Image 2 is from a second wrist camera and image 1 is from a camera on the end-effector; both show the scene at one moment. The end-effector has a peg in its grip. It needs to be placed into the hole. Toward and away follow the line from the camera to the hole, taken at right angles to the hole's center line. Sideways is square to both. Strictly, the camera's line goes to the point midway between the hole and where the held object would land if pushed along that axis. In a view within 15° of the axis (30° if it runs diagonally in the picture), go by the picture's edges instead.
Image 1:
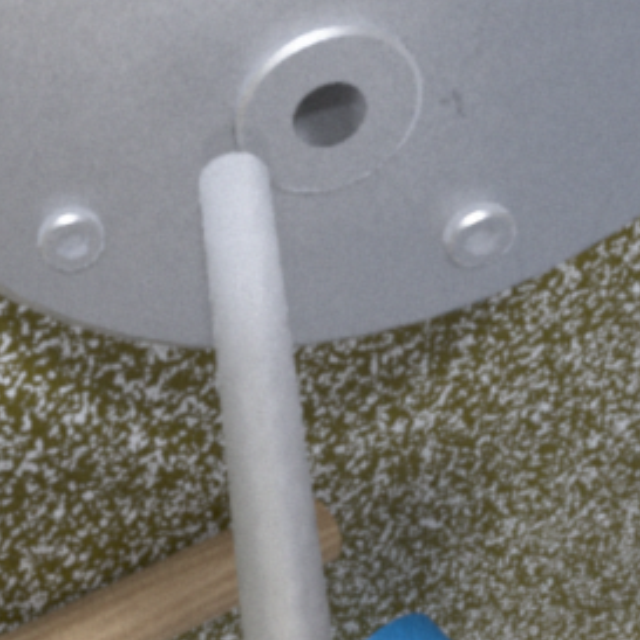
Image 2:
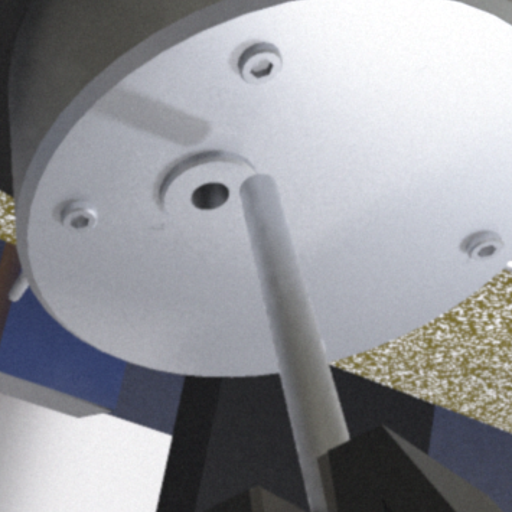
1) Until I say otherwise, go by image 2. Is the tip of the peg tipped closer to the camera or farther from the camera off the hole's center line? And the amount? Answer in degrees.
farther, 11.3°
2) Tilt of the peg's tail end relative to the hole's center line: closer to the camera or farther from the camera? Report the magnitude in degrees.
closer, 11.3°
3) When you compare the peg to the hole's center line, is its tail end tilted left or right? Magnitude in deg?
left, 1.3°
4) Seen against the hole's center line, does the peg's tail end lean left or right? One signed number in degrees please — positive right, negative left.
-1.3
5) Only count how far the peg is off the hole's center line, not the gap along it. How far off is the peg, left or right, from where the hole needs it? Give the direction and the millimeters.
5.4 mm right
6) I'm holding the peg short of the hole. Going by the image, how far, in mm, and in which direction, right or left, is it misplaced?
5.4 mm, right
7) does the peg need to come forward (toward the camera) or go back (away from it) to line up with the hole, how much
back, 4.7 mm
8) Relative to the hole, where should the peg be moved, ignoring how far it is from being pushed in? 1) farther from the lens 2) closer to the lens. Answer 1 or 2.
1
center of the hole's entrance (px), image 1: (329, 115)
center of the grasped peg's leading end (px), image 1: (233, 178)
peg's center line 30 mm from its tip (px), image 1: (278, 564)
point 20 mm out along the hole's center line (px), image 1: (415, 288)
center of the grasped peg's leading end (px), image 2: (258, 189)
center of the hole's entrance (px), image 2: (210, 196)
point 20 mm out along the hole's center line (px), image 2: (241, 327)
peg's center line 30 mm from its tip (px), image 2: (307, 383)
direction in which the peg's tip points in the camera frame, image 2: [0.03, -0.69, 0.73]
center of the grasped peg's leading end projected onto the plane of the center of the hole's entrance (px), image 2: (248, 155)
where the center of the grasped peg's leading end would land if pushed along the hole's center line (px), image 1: (217, 135)
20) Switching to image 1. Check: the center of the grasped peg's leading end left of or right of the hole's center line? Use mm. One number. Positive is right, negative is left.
-6.8
